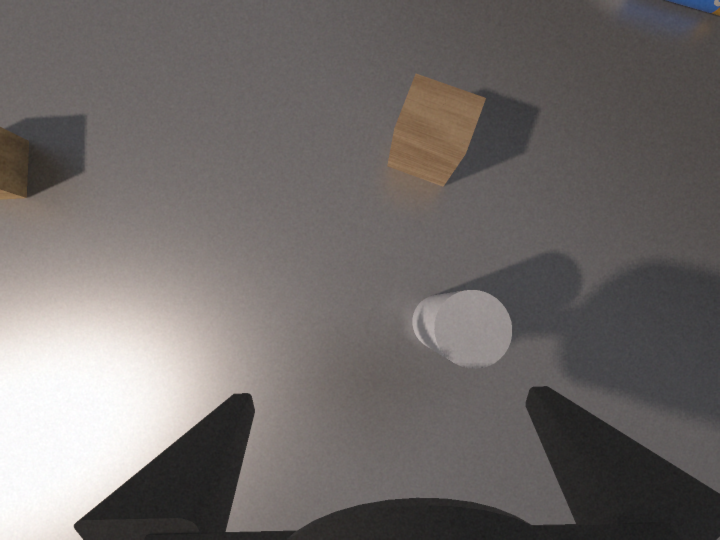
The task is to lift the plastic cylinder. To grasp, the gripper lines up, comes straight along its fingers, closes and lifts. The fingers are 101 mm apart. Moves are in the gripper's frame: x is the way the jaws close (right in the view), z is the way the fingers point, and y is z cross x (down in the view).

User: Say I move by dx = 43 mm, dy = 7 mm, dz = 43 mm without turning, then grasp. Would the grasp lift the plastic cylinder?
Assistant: Yes
